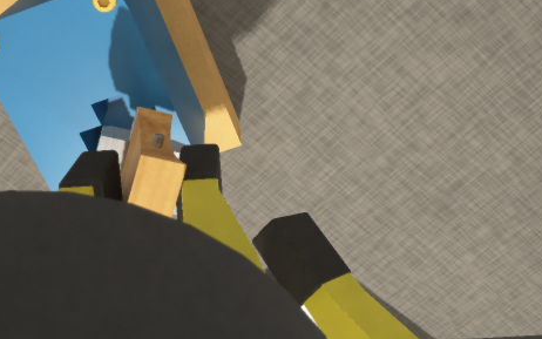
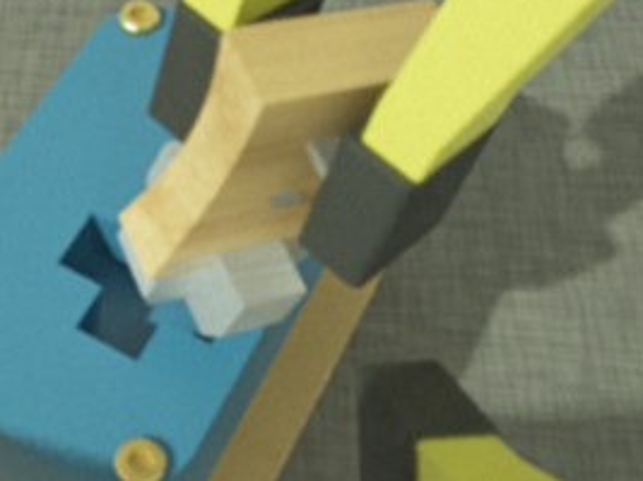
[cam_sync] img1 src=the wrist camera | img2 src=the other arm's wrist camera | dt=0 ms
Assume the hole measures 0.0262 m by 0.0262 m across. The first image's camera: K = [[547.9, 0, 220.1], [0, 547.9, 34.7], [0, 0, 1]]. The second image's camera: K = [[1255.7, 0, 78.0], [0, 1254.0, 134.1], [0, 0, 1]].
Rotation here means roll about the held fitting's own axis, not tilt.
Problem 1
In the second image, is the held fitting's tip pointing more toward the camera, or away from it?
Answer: Away
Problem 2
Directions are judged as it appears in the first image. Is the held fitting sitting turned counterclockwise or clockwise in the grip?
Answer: Clockwise
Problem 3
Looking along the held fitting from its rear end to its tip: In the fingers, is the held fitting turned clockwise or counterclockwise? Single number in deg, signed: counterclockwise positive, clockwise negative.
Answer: -20
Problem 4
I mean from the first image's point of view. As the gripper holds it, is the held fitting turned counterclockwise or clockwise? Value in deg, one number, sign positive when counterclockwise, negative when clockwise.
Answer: -20
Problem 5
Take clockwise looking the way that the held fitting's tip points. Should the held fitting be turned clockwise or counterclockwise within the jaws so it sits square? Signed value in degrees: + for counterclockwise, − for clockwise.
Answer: 20
